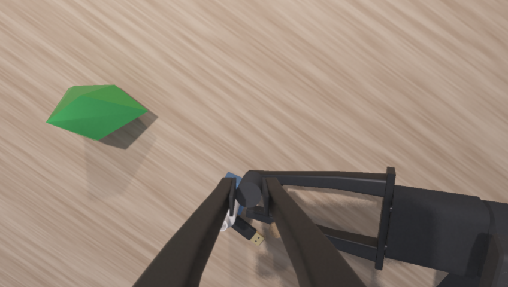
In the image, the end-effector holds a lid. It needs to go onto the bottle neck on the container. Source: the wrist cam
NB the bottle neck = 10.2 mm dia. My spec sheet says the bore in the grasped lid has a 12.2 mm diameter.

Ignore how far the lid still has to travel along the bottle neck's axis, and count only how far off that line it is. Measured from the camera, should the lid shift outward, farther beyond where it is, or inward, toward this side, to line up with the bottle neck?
Outward

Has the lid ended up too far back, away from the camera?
No

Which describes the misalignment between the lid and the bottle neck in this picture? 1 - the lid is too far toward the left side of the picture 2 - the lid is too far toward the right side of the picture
2

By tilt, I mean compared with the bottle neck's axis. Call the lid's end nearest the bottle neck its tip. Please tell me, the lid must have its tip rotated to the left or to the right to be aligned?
To the left.

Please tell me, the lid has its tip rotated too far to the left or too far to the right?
Too far to the right.

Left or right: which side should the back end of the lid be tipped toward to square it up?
Right
